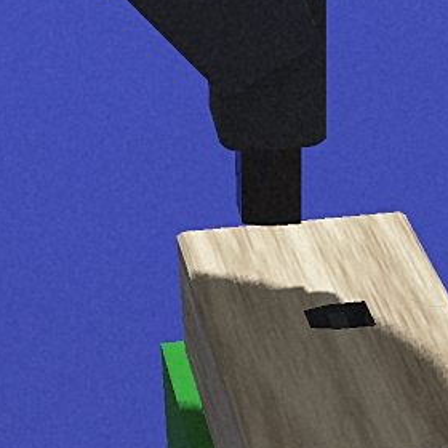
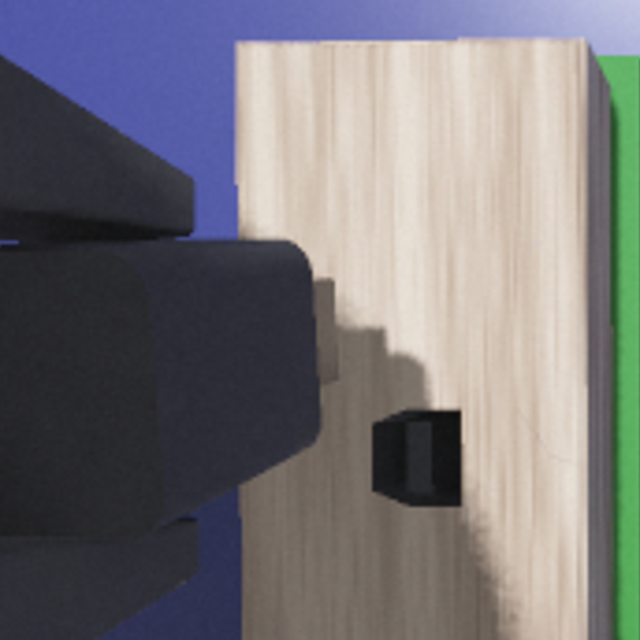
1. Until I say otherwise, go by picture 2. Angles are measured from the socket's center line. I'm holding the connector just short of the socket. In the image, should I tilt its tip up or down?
Down

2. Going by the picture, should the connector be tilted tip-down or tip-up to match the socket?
tip-down

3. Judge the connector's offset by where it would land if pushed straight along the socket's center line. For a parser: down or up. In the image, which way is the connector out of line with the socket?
up

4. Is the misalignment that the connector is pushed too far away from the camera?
Yes
